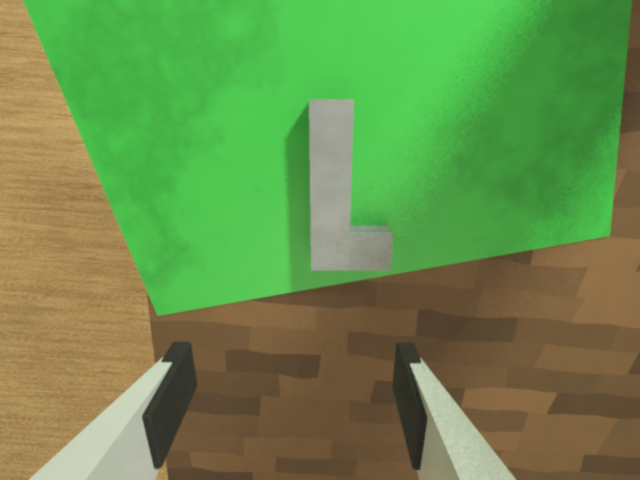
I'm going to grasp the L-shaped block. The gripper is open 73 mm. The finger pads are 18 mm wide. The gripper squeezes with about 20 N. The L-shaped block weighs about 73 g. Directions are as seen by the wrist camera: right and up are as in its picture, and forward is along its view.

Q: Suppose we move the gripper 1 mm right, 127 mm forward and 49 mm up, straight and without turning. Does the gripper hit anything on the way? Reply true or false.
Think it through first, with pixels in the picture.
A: Path of the gripper's tip: (294, 364) to (307, 235)
Height above the table: 147 mm to 11 mm
After 127 mm, a finger hits the L-shaped block at (360, 253).
Answer: true

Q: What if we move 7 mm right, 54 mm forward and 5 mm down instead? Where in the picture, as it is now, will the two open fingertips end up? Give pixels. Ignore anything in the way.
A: (244, 339) and (385, 339)

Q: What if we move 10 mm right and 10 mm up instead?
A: (222, 338) and (421, 339)
